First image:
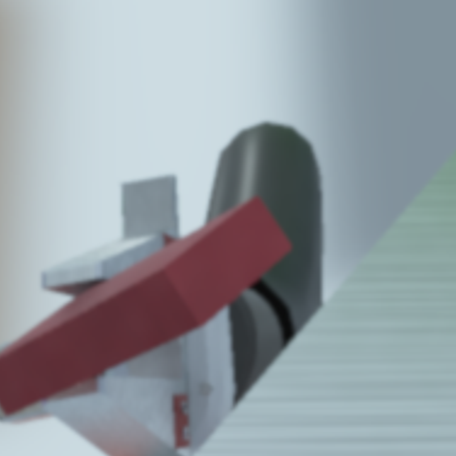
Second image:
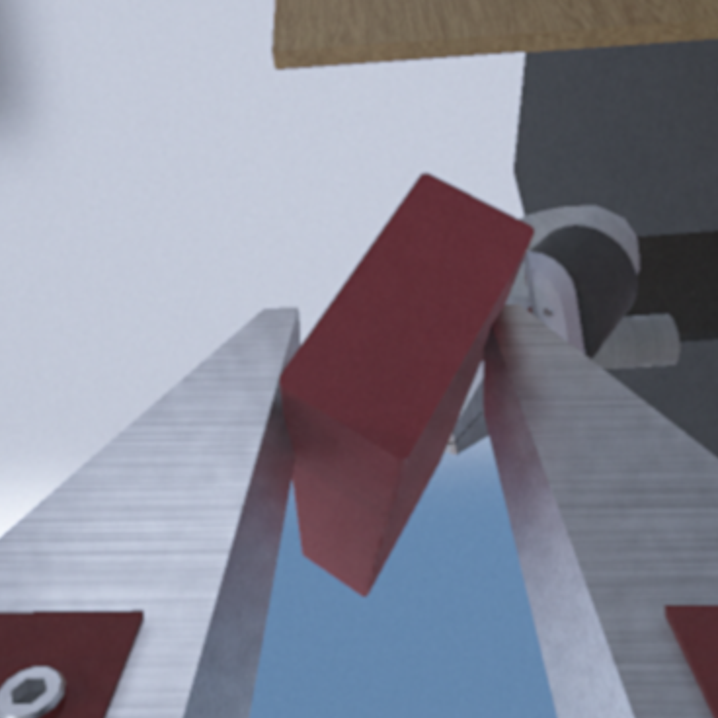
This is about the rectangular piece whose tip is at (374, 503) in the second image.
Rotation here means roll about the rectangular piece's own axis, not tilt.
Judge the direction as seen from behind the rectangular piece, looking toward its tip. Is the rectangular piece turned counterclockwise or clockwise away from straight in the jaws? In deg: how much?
32 degrees clockwise
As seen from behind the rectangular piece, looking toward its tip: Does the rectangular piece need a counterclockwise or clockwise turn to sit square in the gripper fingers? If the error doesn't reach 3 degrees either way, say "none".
counterclockwise
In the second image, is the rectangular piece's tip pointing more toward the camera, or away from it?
away
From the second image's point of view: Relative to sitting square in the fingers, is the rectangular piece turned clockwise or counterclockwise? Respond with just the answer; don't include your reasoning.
clockwise
